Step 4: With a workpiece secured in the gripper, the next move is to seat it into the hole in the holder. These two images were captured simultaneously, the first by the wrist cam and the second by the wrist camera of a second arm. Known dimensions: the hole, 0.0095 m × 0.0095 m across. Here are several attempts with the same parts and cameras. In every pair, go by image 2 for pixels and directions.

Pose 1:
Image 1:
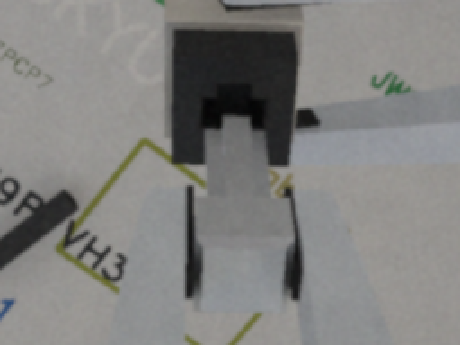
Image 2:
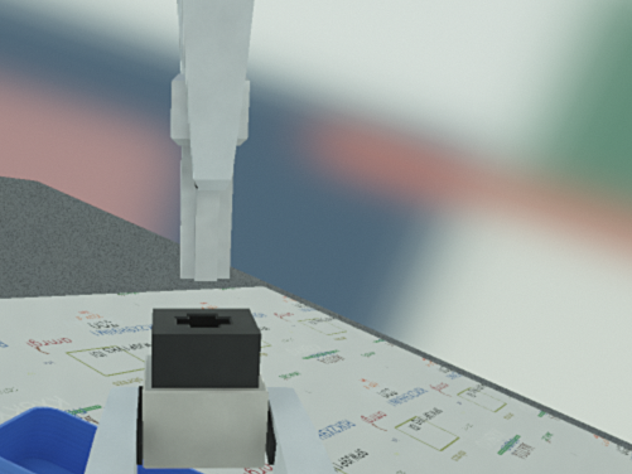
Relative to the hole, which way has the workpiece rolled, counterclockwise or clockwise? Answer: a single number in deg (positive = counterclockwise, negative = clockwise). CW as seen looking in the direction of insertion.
0

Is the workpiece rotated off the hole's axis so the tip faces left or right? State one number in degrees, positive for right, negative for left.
0

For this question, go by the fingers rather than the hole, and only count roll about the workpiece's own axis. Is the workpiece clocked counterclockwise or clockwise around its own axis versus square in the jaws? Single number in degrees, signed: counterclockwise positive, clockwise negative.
0

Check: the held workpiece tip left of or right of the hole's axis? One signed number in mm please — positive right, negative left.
0.0

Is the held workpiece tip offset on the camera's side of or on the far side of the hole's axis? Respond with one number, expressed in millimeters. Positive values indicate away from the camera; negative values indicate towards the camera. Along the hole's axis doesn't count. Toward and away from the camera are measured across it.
0.0

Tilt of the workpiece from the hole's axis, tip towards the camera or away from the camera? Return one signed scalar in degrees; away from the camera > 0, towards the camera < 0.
0

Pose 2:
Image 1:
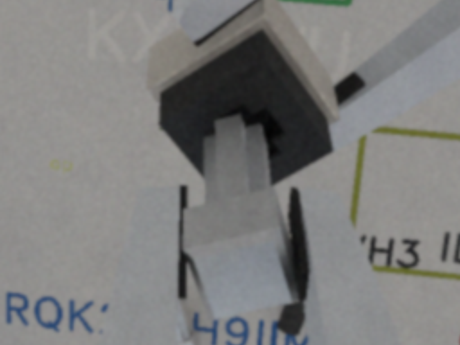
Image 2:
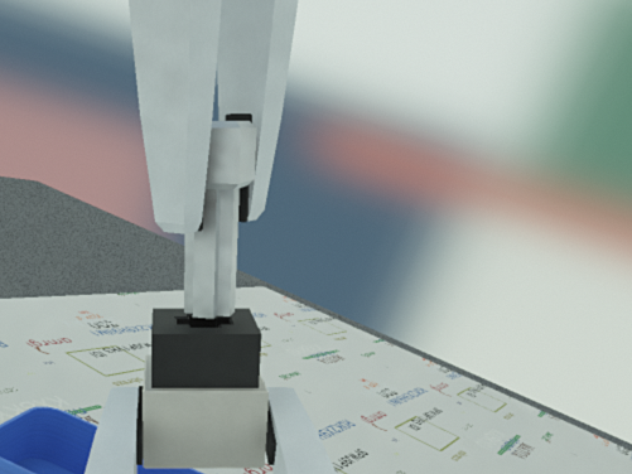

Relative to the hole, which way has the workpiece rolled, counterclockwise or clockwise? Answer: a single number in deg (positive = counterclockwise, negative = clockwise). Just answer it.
-19

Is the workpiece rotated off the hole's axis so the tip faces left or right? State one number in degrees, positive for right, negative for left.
0

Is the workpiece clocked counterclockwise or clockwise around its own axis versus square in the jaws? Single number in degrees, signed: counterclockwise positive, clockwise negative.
+18

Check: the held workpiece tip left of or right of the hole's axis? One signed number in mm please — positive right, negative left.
+1.0

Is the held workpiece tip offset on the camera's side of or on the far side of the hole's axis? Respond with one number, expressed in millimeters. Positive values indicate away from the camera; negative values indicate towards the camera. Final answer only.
+1.4

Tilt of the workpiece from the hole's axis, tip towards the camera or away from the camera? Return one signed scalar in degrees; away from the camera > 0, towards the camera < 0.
0

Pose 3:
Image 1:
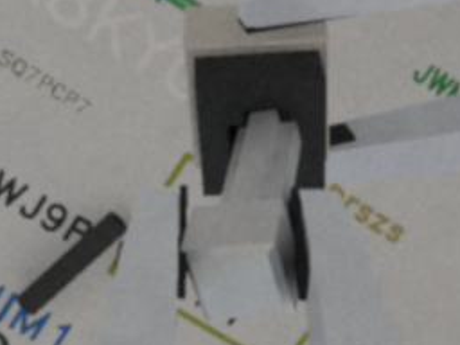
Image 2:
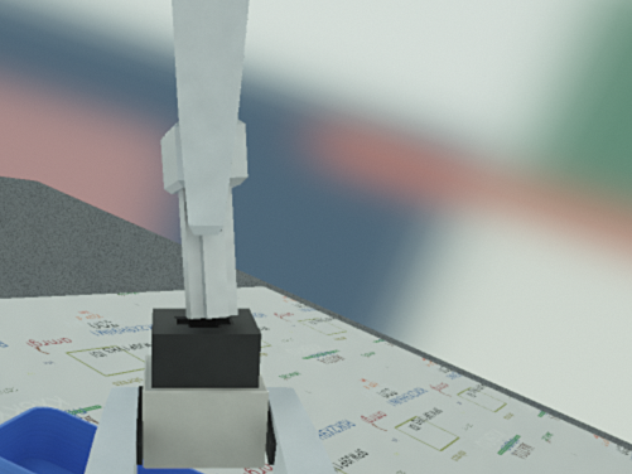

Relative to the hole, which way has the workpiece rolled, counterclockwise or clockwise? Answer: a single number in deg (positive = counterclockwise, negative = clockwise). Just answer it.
+11

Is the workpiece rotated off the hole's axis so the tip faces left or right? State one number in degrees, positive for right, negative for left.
+5

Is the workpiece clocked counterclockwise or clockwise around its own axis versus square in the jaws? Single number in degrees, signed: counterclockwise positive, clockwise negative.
+17

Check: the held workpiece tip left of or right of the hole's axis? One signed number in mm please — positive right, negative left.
+1.4

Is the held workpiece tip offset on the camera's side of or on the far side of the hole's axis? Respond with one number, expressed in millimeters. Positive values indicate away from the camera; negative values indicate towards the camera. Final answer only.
-1.0

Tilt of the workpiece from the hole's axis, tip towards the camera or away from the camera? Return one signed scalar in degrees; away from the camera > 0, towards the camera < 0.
-10

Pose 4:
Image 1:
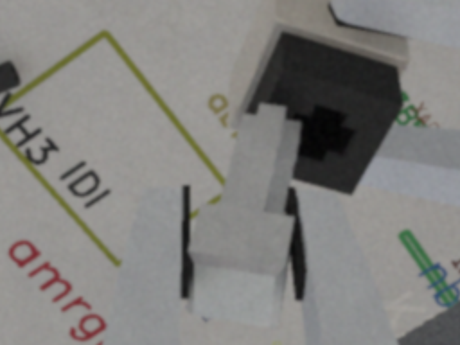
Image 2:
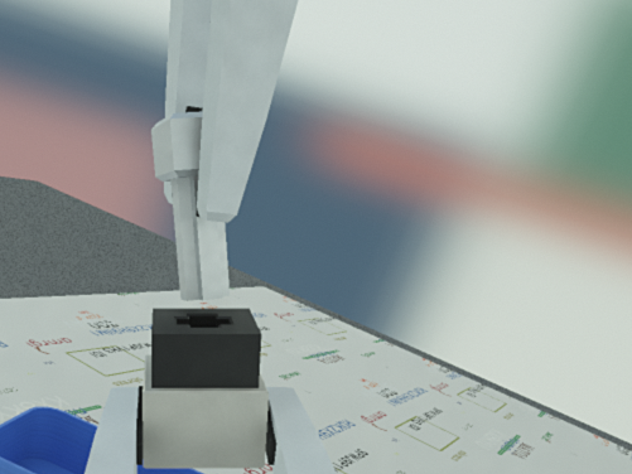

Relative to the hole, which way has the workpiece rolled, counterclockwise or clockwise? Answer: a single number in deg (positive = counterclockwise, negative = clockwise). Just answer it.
+17

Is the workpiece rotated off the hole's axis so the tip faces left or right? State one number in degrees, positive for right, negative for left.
+6

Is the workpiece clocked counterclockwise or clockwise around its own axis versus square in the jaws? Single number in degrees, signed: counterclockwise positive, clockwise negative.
0

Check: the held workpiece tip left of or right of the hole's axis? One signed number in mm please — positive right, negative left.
+0.2

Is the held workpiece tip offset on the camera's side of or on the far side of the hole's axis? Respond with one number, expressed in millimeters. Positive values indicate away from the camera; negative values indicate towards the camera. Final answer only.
+7.8

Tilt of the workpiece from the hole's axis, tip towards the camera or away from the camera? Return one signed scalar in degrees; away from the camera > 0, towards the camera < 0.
-7
